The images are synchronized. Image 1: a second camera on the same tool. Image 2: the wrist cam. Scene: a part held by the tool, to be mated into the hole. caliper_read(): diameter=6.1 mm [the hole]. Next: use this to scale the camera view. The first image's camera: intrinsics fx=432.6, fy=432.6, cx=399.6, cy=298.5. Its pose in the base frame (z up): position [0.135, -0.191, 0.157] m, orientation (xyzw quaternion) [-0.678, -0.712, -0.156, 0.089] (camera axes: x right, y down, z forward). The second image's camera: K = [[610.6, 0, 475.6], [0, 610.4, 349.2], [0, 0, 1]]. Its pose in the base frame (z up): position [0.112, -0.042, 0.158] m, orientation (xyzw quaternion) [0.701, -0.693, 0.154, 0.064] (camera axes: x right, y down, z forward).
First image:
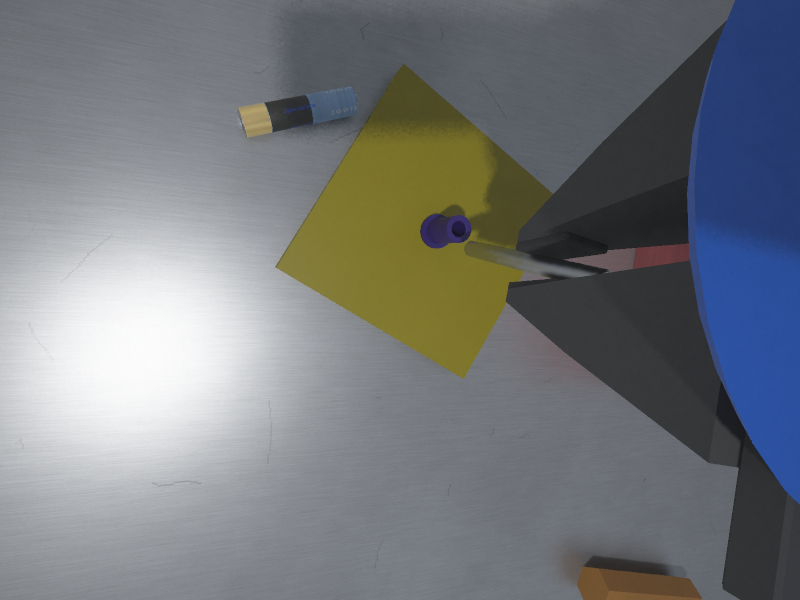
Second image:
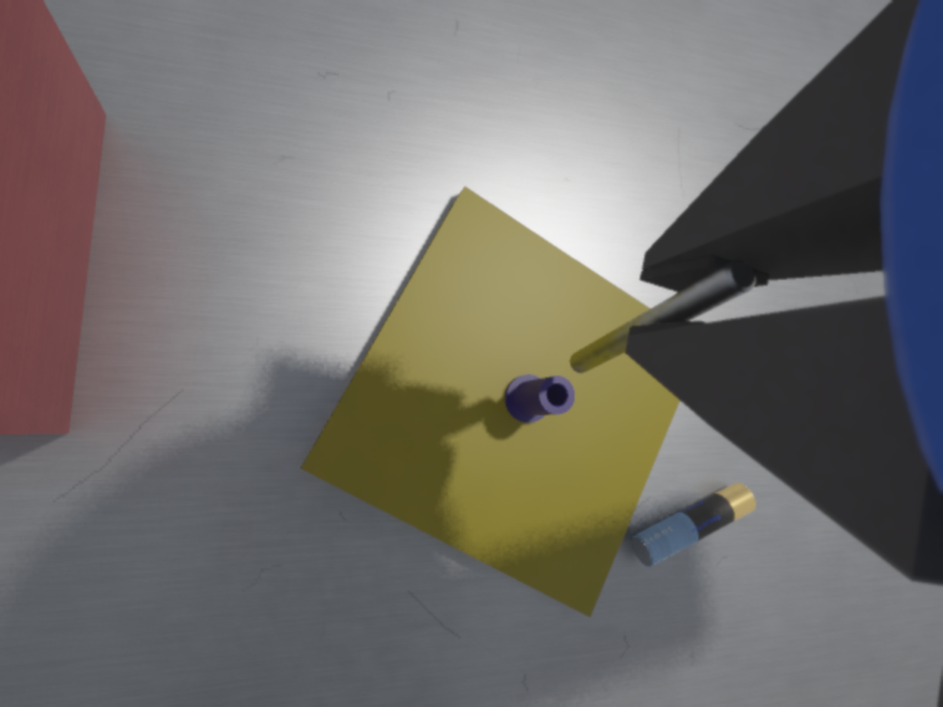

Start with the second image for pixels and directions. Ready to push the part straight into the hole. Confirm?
No. Tilt the part's back end 8° toward the bottom of the picture, pivoting on its tip. Shift the part 7.3 mm toward the bottom of the picture and 2.2 mm toward the viewer. Then push it straight in.

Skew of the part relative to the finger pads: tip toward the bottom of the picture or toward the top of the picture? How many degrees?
13° down

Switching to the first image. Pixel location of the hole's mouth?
(459, 229)

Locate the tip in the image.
(470, 248)

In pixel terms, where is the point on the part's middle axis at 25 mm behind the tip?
(510, 258)

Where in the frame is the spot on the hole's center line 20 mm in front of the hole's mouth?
(486, 226)

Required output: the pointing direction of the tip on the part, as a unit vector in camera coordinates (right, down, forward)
[-0.36, -0.23, 0.91]

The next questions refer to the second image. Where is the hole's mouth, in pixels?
(557, 394)

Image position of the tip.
(578, 363)

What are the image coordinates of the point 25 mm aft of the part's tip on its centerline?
(627, 336)

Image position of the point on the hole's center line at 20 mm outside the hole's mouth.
(592, 390)

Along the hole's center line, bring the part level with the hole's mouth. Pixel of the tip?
(559, 367)

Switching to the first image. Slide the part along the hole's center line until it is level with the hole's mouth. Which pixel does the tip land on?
(455, 248)

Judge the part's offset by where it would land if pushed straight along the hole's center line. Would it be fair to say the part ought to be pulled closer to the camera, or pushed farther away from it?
pushed

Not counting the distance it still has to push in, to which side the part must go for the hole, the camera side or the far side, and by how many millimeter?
To the far side, 1.9 mm.
